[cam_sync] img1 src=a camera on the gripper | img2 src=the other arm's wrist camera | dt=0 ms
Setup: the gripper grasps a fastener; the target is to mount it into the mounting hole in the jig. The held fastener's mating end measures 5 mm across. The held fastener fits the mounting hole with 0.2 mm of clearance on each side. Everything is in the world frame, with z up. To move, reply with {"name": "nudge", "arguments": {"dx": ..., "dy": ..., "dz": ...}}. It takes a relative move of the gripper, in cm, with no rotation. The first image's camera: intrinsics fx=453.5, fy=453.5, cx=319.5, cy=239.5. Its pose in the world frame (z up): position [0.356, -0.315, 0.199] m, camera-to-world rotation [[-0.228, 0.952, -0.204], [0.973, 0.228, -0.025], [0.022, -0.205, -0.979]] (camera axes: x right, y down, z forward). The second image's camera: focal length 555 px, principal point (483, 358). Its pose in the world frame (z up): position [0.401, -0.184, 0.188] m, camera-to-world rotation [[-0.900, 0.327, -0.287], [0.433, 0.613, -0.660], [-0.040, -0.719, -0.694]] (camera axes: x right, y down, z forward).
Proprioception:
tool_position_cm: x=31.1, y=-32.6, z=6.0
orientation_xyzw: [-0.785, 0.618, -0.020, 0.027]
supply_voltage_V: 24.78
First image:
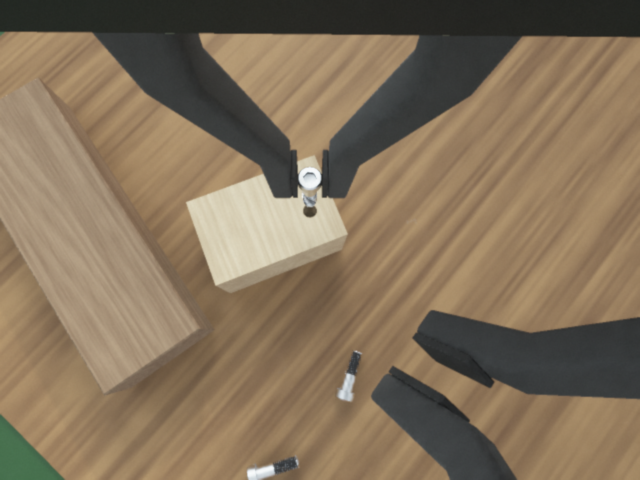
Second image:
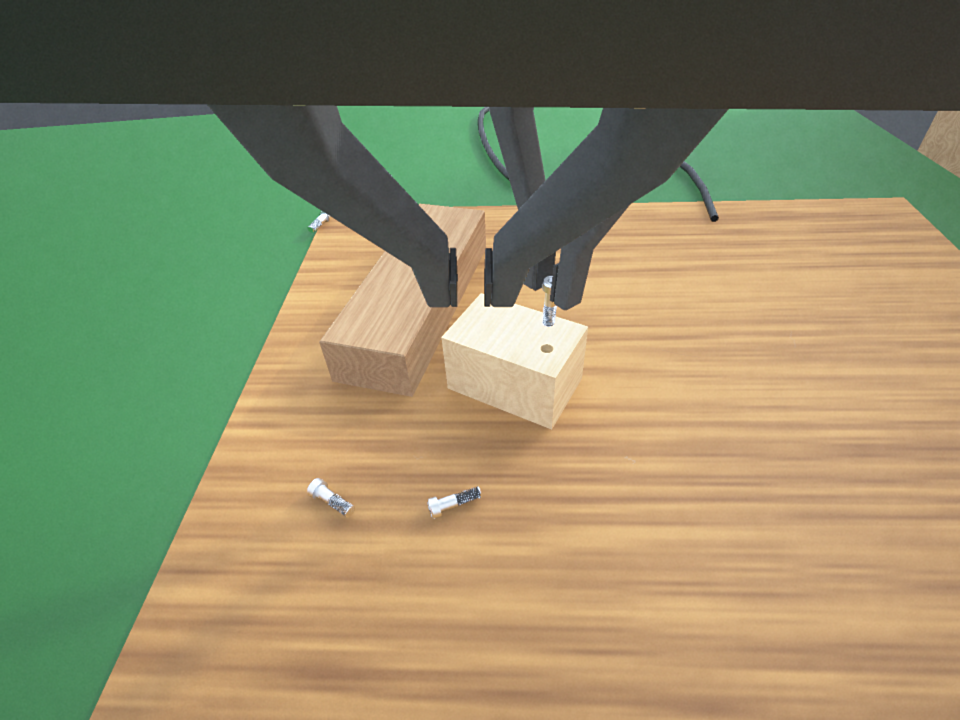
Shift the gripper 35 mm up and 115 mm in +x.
{"name": "nudge", "arguments": {"dx": 11.5, "dy": 0.0, "dz": 3.5}}

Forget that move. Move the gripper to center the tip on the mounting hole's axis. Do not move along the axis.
{"name": "nudge", "arguments": {"dx": 0.0, "dy": 0.0, "dz": 0.0}}
